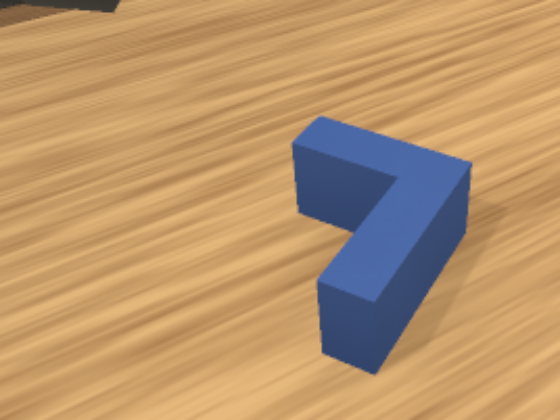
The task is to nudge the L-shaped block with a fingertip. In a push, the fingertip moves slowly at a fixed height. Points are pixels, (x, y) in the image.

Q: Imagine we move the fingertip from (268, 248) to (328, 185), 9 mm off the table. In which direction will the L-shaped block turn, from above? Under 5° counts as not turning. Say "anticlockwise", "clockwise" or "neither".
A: clockwise
